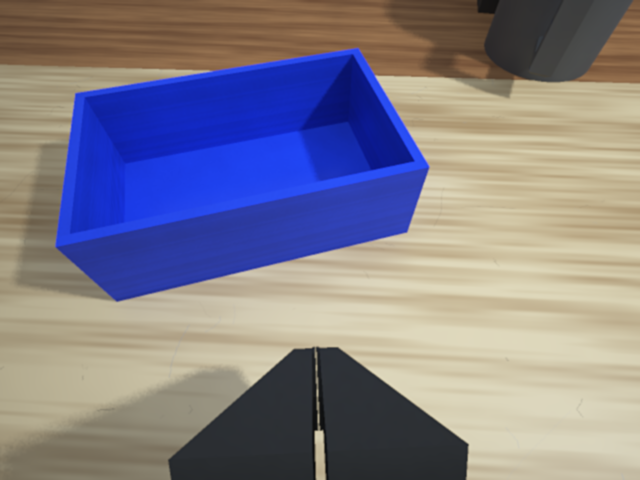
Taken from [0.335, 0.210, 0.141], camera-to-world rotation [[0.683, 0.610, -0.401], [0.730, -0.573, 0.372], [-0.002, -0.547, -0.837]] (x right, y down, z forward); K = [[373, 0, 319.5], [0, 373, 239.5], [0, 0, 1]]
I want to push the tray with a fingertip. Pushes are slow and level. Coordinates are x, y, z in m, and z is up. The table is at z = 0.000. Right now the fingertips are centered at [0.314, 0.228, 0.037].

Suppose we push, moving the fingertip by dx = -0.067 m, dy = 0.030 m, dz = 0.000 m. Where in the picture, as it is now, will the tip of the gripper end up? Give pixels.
[255, 175]

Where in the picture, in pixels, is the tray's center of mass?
[248, 173]

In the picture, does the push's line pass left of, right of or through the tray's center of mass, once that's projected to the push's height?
Through it

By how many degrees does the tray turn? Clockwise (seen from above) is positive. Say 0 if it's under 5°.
0
